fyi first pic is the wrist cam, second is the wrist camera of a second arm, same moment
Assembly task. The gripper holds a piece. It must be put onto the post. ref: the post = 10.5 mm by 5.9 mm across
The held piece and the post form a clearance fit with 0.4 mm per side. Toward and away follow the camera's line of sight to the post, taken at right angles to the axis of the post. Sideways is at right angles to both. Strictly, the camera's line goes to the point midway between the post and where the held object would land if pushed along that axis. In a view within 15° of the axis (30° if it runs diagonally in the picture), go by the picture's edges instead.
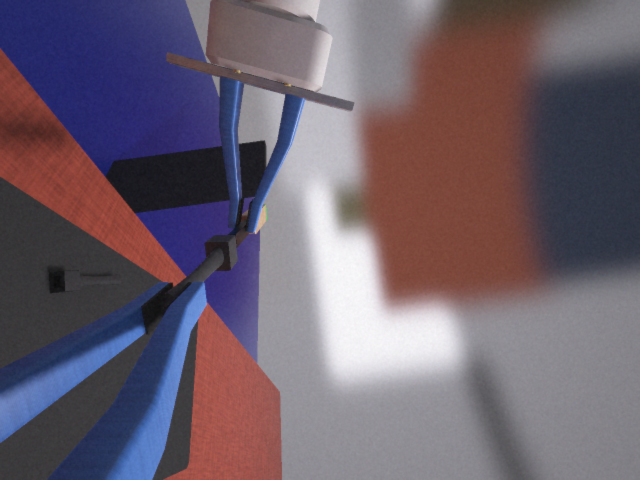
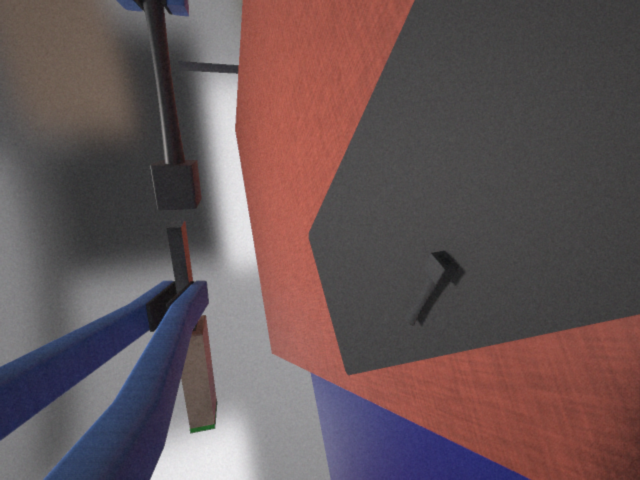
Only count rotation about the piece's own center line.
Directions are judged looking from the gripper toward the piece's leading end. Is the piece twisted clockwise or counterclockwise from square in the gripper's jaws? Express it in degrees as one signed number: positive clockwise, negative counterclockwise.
0
